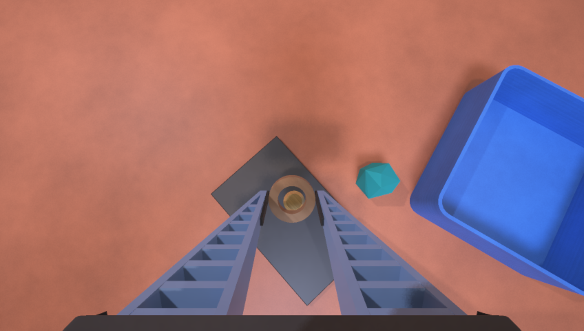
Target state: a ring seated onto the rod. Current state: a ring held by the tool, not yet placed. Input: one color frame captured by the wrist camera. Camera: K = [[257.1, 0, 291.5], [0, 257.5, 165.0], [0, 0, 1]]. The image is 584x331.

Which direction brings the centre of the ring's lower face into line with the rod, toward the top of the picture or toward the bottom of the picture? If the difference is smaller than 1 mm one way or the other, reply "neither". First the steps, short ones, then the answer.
Leading end at [291, 197], rod at [294, 201]
Gap along the axis ≈ 14.6 mm
Pushed straight on, it lands at [291, 197]
Its miss has a component of 4.4 px toward the top of the picture
Scale that way ≈ 1.48 px/mm
Offset = 4.4 / 1.48 = 3.0 mm
Answer: down
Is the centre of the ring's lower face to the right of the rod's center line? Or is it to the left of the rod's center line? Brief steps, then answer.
Leading end at [291, 197], rod at [294, 201]
Gap along the axis ≈ 14.6 mm
Pushed straight on, it lands at [291, 197]
Its miss has a component of 2.2 px left
Scale that way ≈ 1.47 px/mm
Offset = 2.2 / 1.47 = 1.5 mm
Answer: left
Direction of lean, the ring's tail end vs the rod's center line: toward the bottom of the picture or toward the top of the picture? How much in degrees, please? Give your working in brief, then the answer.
Leading end at [291, 197]
10 mm back along its center line: [292, 201]
If it were straight, that would be at [291, 197]
The difference has a component of 4.5 px toward the bottom of the picture
At about 1.72 px/mm, that's 4.5 / 1.72 = 2.6 mm
Its tail end leans asin(2.6 / 10) = 15° that way, so its leading end points toward the top of the picture
Answer: 15° down
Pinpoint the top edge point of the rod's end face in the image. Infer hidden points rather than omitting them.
[294, 193]
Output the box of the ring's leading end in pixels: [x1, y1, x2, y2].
[269, 175, 314, 218]
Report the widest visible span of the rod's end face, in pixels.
16
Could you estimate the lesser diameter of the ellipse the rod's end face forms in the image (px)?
16
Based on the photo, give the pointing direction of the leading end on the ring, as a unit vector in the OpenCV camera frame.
[-0.02, -0.14, 0.99]
